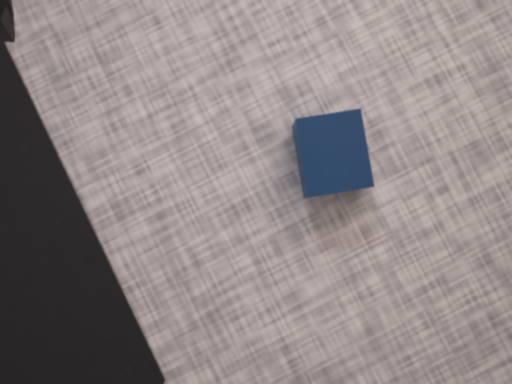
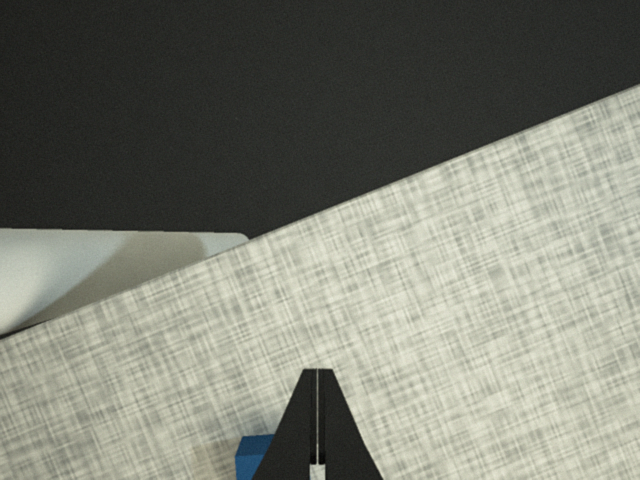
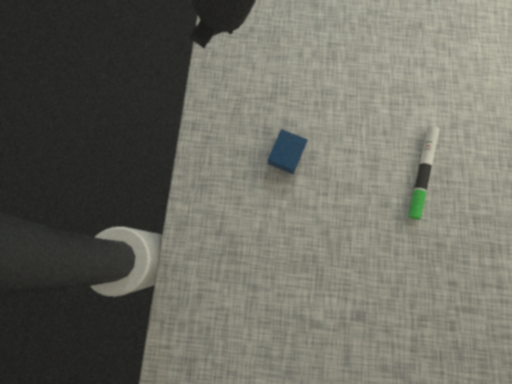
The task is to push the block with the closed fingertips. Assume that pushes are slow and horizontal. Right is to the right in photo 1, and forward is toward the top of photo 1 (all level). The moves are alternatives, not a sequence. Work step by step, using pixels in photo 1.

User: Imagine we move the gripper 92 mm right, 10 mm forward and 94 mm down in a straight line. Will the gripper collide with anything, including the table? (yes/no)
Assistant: Path of the gripper's tip: (6, 27) to (277, 93)
Height above the table: 136 mm to 43 mm
Nothing is in the way.
Answer: no

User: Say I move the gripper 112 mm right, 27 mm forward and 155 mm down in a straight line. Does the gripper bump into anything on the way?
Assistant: Path of the gripper's tip: (6, 27) to (300, 98)
Height above the table: 136 mm to -19 mm
After 170 mm, a finger hits the table at (286, 93).
Answer: Yes

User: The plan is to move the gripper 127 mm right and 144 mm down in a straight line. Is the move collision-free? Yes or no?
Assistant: Path of the gripper's tip: (6, 27) to (323, 129)
Height above the table: 136 mm to -7 mm
After 153 mm, a finger hits the block at (295, 119).
Answer: No

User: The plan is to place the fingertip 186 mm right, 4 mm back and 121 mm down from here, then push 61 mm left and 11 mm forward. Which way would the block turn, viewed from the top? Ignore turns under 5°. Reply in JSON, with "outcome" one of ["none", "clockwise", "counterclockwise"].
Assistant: Center of mass: (330, 155)
Path: (420, 128) to (326, 112)
Looking along the push, its line passes 27 mm right of the center of mass.
Pushing on the right turns it counterclockwise.
Answer: {"outcome": "counterclockwise"}

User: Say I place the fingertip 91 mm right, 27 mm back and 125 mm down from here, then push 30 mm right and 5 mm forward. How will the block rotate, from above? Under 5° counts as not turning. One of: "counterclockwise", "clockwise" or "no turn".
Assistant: Center of mass: (330, 155)
Path: (274, 163) to (319, 156)
The line of the push goes through the center of mass.
That leaves almost no lever to turn it.
Answer: no turn
